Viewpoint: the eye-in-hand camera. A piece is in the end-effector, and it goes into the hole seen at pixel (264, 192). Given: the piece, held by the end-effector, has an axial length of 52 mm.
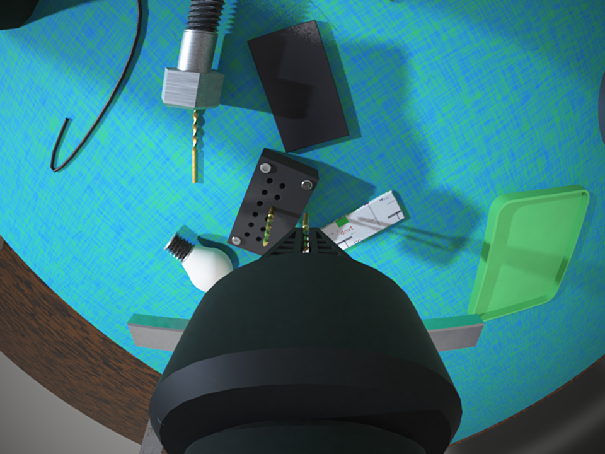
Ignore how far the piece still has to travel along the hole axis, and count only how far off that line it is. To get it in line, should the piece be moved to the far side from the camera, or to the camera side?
To the camera side, 10.7 mm.
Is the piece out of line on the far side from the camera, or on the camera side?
On the far side from the camera, 10.7 mm.
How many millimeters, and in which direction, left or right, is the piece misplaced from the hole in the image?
26.4 mm, right
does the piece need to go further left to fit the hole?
yes
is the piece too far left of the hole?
no
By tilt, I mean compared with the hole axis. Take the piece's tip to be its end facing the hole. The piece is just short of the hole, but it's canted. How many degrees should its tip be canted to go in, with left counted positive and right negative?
+2°
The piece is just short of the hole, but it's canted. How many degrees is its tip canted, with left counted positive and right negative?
-2°
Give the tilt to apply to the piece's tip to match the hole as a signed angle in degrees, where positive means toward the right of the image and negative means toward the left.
-2°
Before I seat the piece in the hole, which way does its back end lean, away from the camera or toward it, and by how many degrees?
Toward the camera, by 10 degrees.
